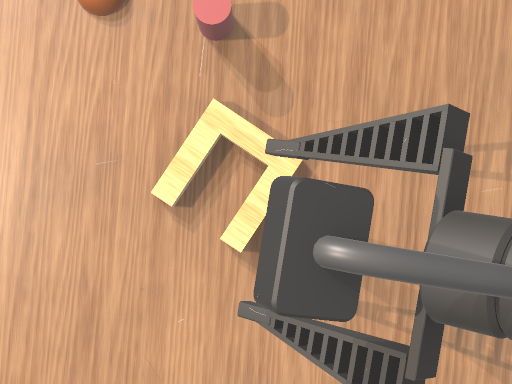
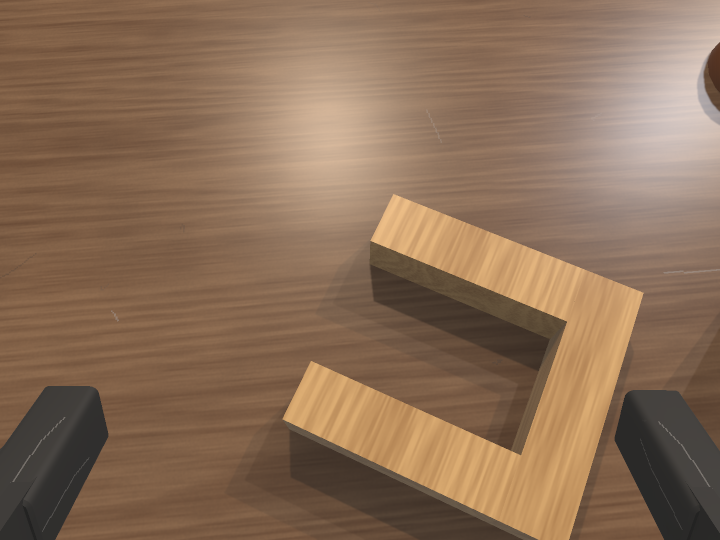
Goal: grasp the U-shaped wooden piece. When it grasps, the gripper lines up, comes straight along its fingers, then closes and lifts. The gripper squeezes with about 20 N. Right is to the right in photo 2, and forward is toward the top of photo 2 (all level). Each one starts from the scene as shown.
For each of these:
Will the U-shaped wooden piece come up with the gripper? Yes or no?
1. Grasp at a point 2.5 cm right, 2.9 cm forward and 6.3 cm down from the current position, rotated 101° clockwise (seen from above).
Yes
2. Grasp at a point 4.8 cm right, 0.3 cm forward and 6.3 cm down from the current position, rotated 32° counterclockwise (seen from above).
No
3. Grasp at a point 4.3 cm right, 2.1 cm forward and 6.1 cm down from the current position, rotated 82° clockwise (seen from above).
No
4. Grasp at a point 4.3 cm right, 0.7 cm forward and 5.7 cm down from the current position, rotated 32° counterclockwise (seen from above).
No
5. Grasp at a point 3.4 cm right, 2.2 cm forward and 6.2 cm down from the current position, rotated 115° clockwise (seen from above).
Yes
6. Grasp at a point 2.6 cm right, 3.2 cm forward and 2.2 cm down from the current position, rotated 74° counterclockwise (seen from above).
No
